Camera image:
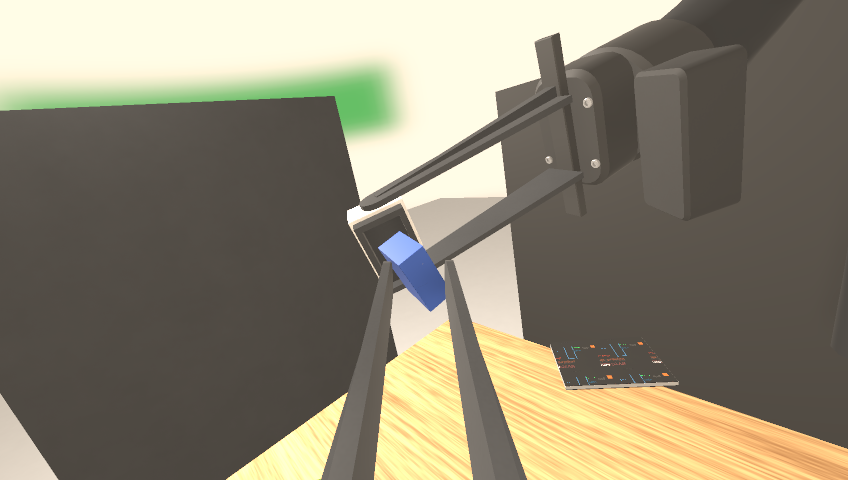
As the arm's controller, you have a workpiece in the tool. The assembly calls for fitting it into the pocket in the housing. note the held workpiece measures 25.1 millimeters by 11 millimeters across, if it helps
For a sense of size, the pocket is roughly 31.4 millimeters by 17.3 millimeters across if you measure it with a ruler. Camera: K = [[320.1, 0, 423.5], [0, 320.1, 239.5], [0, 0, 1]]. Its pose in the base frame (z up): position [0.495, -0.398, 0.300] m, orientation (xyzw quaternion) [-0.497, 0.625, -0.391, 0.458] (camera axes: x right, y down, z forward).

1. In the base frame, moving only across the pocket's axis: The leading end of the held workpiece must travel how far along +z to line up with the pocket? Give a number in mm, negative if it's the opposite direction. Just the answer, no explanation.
0
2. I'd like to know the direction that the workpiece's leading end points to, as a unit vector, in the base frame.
[0.92, 0.37, 0.12]
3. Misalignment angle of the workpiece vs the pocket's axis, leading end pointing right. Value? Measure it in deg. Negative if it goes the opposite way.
-15
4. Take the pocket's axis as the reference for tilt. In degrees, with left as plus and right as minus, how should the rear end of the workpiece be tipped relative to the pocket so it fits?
+15°
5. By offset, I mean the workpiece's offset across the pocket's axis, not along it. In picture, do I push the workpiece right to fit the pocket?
No
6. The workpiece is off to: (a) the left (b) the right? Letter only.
b
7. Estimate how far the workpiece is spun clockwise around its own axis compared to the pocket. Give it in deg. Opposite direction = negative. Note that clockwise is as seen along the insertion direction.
-7
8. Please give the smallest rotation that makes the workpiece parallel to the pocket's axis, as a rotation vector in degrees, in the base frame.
[3, -2, -14]
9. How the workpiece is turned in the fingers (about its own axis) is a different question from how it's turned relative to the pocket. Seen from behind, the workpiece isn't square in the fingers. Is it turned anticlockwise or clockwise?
anticlockwise
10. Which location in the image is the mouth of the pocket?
(395,253)
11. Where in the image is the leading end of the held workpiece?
(403,261)
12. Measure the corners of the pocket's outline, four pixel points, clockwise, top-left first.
(362,232), (399,215), (426,272), (392,288)
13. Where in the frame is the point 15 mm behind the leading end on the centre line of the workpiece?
(420,274)
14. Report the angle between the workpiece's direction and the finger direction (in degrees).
26
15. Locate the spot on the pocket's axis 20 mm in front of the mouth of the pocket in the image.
(404,276)
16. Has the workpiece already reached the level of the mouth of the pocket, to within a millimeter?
no
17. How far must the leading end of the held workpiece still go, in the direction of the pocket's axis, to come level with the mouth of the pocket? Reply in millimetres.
9 mm
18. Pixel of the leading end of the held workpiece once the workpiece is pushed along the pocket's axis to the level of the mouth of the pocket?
(400,252)
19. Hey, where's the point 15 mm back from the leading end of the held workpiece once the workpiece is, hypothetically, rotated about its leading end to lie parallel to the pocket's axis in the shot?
(410,279)
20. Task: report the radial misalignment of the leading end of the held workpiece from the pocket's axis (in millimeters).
2
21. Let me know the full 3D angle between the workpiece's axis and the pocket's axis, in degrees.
15
